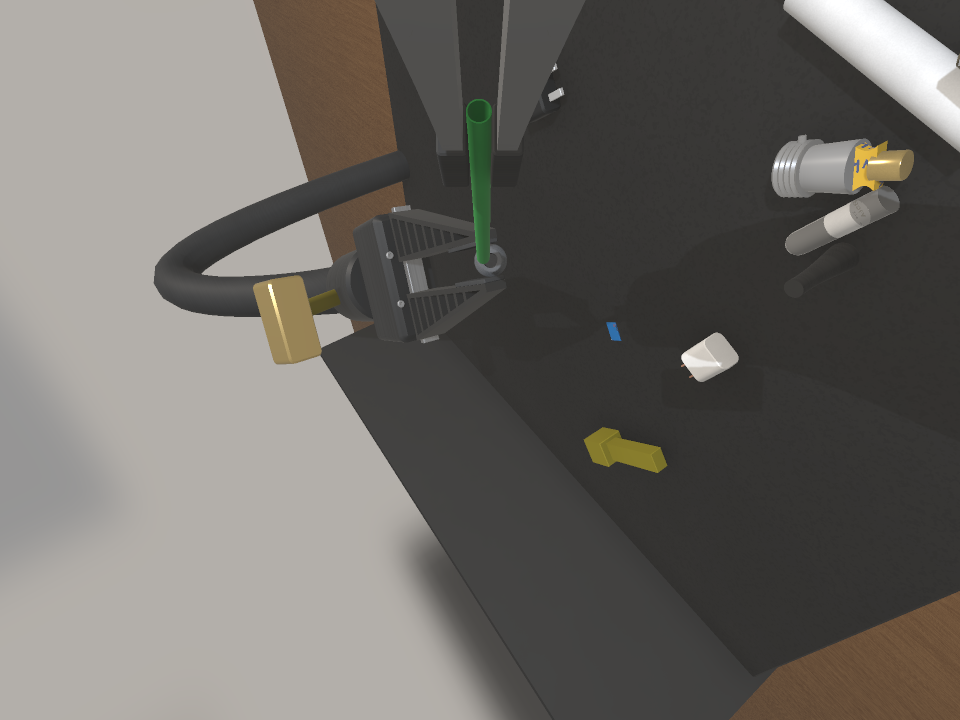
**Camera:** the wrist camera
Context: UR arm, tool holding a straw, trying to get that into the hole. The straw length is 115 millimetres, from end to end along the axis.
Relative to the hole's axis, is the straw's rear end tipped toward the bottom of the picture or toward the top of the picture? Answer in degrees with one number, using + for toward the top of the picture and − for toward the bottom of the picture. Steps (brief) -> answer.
Tip at [483, 257]
50 mm back along its center line: [482, 217]
If it were straight, that would be at [481, 257]
The difference has a component of 40.2 px toward the top of the picture
At about 2.89 px/mm, that's 40.2 / 2.89 = 13.9 mm
Its rear end leans asin(13.9 / 50) = 16° that way, so its tip points toward the bottom of the picture
Answer: +16
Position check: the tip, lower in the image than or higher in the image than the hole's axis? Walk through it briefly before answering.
Tip at [483, 257], hole at [490, 260]
Gap along the axis ≈ 6.4 mm
Pushed straight in, it lands at [483, 257]
Its miss has a component of 2.8 px toward the top of the picture
Scale that way ≈ 2.18 px/mm
Offset = 2.8 / 2.18 = 1.3 mm
Answer: Higher
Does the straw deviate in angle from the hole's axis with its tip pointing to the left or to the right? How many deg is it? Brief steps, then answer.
Tip at [483, 257]
50 mm back along its center line: [482, 217]
If it were straight, that would be at [481, 257]
The difference has a component of 0.7 px to the right
At about 2.8 px/mm, that's 0.7 / 2.8 = 0.2 mm
Its rear end leans asin(0.2 / 50) = 0° that way
Answer: 0 degrees
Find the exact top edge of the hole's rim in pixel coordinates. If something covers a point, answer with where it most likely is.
[490, 253]
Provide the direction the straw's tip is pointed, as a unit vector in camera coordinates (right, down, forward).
[0.02, 0.08, 1.00]
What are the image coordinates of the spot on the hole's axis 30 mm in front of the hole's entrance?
[490, 260]
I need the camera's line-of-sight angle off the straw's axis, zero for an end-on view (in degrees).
16
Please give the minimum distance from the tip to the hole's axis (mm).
3.6
